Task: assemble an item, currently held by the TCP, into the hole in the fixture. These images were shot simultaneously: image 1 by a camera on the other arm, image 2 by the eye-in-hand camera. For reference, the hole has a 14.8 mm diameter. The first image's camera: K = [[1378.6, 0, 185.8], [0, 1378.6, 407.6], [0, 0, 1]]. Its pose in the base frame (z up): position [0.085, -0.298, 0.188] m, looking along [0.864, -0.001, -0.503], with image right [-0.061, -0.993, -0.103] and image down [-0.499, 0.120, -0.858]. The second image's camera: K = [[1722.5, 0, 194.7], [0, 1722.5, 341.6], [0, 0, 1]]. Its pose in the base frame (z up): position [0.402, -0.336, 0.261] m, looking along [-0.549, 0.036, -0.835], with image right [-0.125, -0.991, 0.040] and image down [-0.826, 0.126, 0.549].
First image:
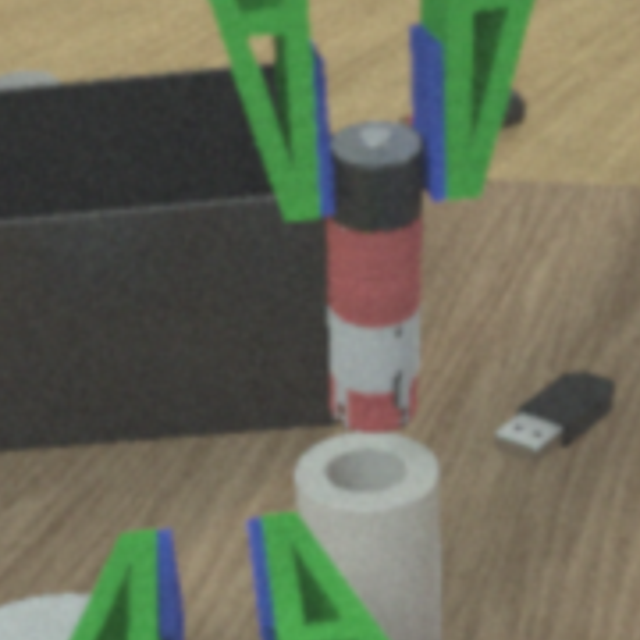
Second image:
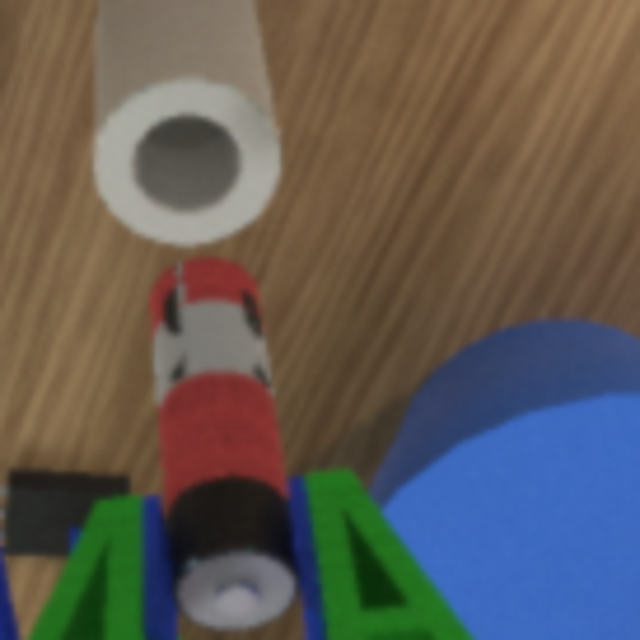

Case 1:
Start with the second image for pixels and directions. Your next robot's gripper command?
Swing the item's rear end 9.0° toward the camera, pivoting on its tip. Shift the item 0.8 mm left and 10.0 mm toward the camera. Then push it straight in.
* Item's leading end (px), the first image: (374, 408)
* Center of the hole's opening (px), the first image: (366, 468)
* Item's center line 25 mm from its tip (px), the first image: (374, 285)
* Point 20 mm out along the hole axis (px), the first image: (362, 372)
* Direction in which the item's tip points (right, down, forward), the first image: [0.08, 0.77, 0.63]
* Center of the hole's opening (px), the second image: (187, 164)
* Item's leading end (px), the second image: (204, 296)
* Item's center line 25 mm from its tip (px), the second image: (218, 431)
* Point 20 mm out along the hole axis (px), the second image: (193, 237)
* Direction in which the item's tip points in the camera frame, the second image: [-0.07, -0.67, 0.74]
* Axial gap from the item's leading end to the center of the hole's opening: 18.5 mm
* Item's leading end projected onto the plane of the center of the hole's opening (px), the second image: (198, 227)
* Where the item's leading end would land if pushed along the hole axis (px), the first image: (377, 499)
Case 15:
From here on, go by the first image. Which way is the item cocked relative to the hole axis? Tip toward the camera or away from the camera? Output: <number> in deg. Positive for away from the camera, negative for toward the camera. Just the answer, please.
8.9
